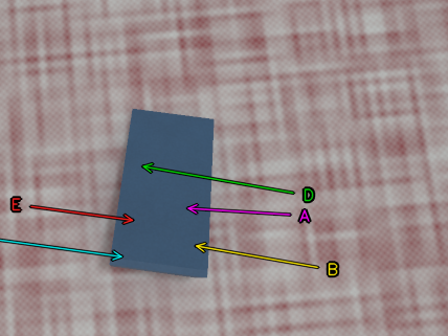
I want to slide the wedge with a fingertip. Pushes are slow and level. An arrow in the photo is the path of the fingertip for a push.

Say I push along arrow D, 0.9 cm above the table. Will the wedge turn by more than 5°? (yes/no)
yes
